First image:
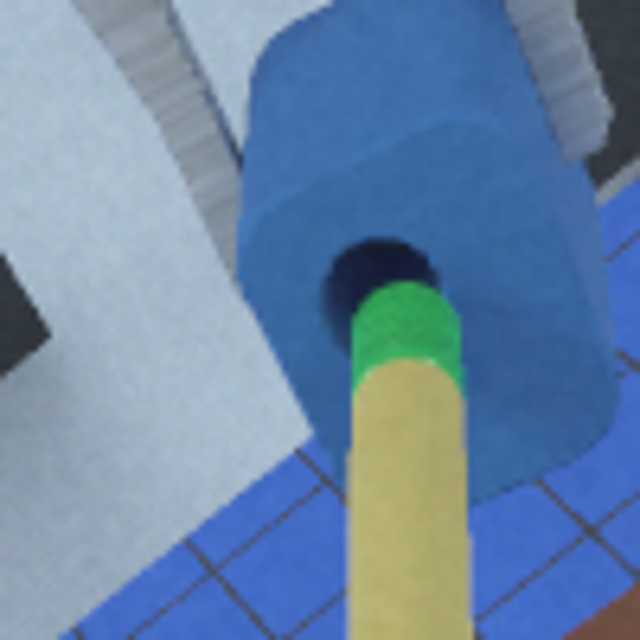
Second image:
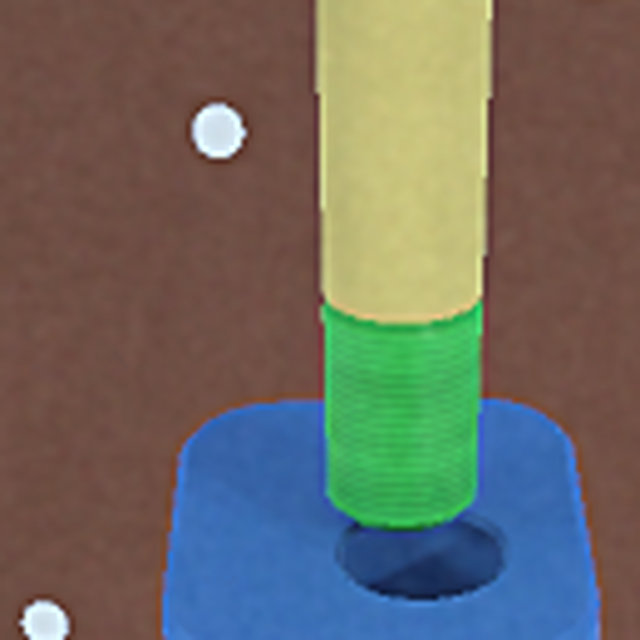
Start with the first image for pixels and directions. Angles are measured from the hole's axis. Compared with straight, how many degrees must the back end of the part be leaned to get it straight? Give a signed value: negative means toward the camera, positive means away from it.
-2°
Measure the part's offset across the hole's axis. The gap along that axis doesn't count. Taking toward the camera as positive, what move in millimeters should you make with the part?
2 mm
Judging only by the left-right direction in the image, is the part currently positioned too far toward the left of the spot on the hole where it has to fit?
No
